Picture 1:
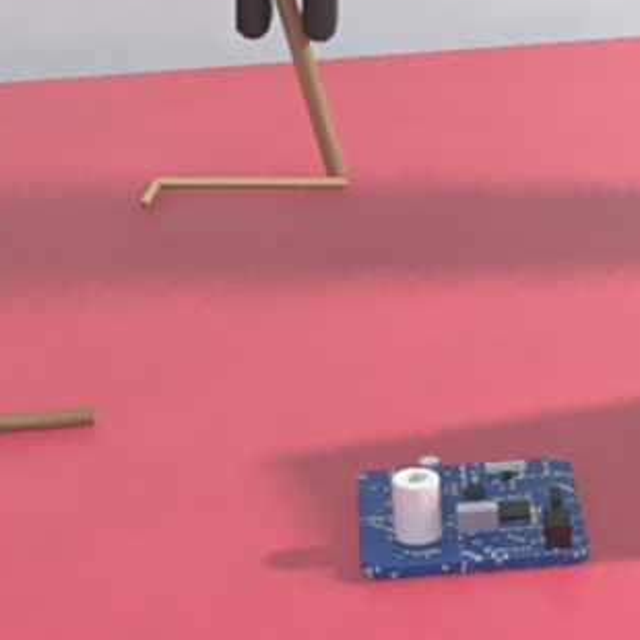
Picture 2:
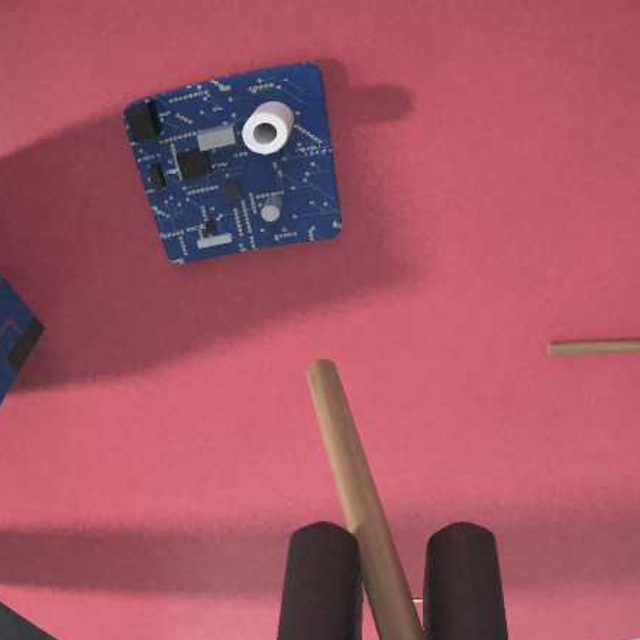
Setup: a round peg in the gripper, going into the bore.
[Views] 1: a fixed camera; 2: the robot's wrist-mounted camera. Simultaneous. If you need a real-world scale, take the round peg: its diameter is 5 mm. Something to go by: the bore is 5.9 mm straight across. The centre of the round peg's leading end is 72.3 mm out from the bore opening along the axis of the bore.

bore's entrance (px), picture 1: (414, 477)
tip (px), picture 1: (337, 173)
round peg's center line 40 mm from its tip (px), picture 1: (290, 15)
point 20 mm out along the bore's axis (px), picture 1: (409, 403)
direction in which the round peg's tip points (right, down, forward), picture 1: [0.20, 0.88, 0.43]
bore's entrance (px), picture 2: (265, 133)
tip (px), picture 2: (321, 370)
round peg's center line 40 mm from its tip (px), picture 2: (386, 587)
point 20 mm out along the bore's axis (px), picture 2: (253, 155)
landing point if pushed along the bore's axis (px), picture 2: (330, 204)
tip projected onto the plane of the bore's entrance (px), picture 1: (358, 443)

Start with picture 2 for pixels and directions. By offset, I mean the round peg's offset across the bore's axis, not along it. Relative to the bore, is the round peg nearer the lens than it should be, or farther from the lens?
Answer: Farther

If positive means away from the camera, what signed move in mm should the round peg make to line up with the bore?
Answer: -16.4 mm

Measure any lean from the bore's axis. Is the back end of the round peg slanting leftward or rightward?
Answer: It slants rightward.

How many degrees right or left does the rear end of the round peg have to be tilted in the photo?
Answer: 11° left.
